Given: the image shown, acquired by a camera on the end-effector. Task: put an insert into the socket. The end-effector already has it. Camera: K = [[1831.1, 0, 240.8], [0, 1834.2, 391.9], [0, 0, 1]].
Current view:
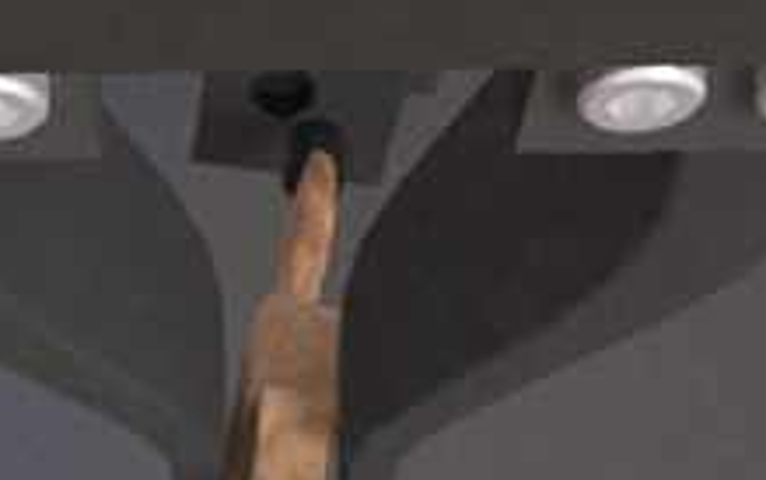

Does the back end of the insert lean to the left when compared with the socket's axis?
Yes

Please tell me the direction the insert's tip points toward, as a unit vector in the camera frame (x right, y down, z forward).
[0.11, -0.70, 0.71]

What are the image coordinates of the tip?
(318, 140)

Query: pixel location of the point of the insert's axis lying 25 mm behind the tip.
(300, 281)

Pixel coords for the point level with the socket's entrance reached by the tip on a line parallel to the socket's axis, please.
(316, 99)

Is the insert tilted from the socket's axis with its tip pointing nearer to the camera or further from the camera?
Further

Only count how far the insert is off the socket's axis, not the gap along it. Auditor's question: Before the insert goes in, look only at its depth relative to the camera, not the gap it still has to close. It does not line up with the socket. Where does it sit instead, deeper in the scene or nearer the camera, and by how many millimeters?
Deeper in the scene, 1.0 mm

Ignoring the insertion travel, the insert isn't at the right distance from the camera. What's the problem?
It's too far from the camera.

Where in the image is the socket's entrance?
(282, 95)

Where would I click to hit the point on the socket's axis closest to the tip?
(284, 135)

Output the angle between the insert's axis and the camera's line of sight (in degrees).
37
